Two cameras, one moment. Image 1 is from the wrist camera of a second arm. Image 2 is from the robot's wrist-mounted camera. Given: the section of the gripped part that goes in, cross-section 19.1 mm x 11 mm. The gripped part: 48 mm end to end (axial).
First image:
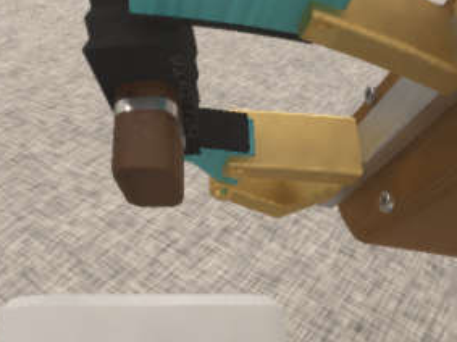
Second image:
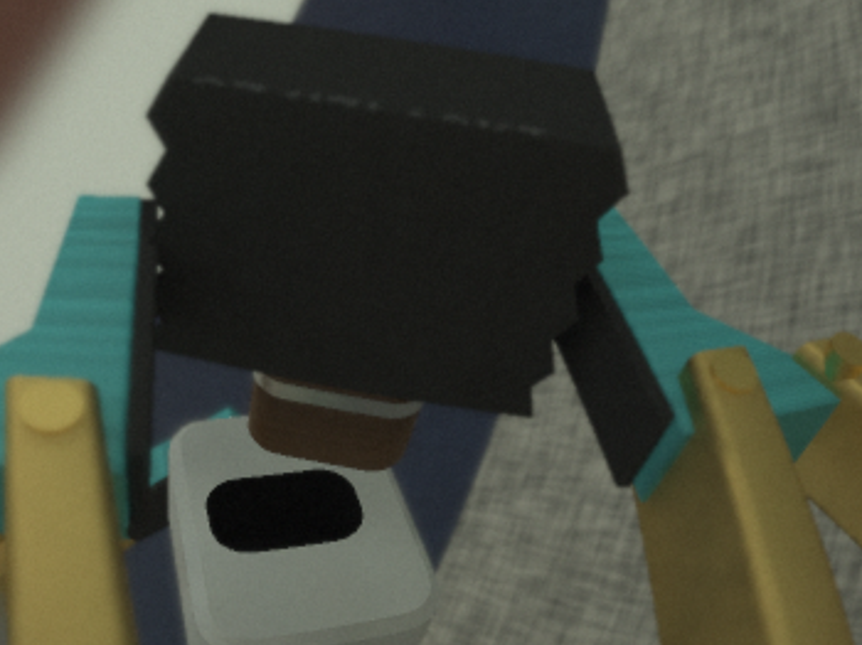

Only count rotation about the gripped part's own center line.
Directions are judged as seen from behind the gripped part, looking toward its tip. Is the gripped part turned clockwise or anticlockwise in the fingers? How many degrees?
16.0 deg clockwise
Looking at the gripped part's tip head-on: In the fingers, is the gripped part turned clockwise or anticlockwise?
anticlockwise
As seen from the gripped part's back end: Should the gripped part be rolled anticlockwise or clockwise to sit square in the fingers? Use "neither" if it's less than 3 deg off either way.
anticlockwise
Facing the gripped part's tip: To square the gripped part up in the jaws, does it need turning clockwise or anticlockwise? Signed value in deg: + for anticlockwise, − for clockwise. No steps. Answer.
-16.0
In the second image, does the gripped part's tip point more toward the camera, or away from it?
away
